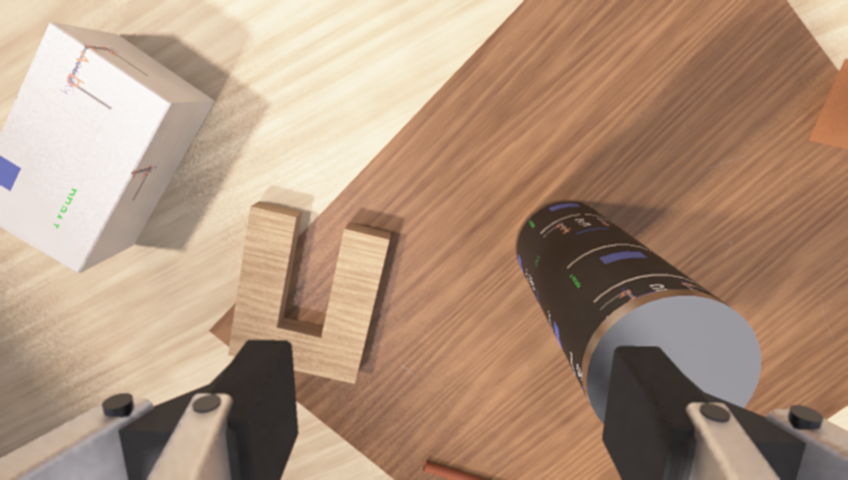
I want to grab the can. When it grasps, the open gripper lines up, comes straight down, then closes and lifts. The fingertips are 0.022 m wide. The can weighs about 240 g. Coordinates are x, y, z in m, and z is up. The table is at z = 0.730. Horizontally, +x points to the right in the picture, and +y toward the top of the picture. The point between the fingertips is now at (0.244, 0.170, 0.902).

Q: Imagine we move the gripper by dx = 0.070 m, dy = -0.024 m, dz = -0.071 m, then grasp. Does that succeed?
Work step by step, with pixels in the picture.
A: Open fingertips: (534, 336) and (721, 339)
Their height above the table: 0.101 m
Way in: clear.
The fingers overlap it by 0.033 m from their tips.
Width at the pads: 0.052 m
Once gripped, the pads press on it head-on.
Weight: about 240 g
Center of mass: (600, 290), 0.005 m horizontally from the middle of where it's gripped
The pads can hold that.
Answer: Yes.

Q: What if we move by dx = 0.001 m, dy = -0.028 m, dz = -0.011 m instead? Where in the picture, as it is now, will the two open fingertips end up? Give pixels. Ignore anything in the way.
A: (317, 456) and (583, 461)

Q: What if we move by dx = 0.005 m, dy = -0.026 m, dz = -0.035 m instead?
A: (348, 397) and (575, 401)
